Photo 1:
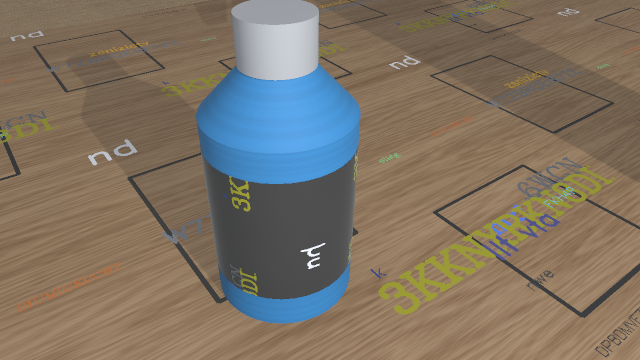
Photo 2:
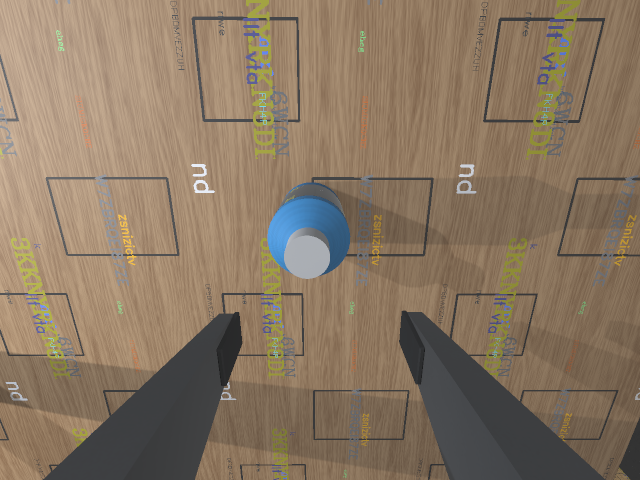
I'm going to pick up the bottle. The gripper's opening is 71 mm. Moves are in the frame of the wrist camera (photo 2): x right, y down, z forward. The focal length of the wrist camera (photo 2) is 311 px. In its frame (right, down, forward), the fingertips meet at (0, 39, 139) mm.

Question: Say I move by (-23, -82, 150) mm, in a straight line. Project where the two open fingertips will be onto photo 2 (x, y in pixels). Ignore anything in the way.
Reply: (257, 193) and (333, 193)

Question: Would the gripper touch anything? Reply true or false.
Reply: true
